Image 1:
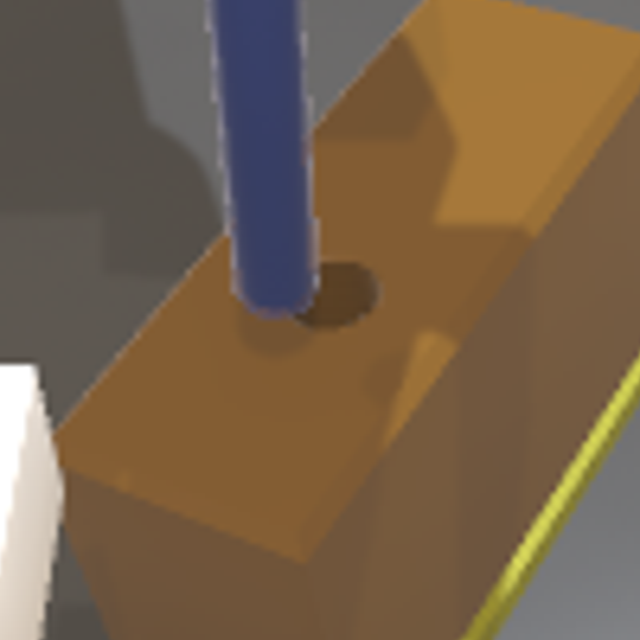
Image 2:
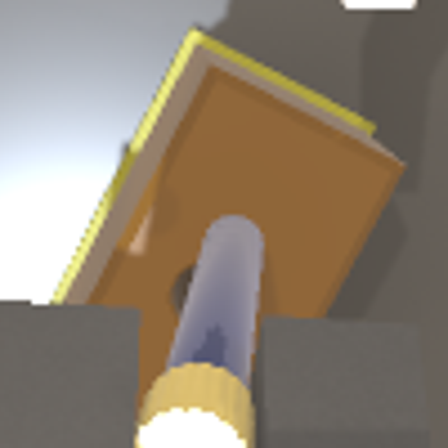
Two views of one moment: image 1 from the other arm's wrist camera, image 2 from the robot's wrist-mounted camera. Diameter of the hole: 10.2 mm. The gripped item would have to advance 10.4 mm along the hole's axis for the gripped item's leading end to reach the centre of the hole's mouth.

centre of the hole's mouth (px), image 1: [331, 290]
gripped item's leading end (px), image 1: [276, 291]
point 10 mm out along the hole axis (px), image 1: [317, 221]
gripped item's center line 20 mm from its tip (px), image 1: [265, 137]
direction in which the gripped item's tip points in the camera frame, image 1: [-0.01, 0.71, 0.70]
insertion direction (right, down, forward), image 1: [0.10, 0.71, 0.70]
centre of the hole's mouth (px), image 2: [206, 297]
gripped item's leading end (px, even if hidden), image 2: [234, 243]
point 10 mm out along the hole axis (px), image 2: [210, 313]
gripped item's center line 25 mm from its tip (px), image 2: [226, 281]
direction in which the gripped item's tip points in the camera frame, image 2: [0.13, -0.24, 0.96]
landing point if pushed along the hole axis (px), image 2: [228, 229]
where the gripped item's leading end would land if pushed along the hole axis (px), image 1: [294, 363]
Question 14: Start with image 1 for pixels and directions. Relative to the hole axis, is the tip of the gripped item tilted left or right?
left
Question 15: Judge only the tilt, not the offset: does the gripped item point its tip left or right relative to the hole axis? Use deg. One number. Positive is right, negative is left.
-6
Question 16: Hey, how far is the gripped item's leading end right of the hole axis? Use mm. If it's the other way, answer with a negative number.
-5.5
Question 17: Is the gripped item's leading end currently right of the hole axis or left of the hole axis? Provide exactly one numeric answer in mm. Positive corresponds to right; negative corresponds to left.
-5.5
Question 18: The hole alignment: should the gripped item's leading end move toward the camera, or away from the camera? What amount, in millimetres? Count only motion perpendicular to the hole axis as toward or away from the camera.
9.3 mm away
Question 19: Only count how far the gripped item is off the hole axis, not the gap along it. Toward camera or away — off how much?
9.3 mm toward the camera.
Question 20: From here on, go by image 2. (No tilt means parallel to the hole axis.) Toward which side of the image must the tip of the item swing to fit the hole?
Left
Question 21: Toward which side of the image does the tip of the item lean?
Right
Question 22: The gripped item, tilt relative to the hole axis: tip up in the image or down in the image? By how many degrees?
0°
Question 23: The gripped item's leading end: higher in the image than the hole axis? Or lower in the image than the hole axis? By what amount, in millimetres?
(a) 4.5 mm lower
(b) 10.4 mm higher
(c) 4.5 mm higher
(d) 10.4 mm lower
b
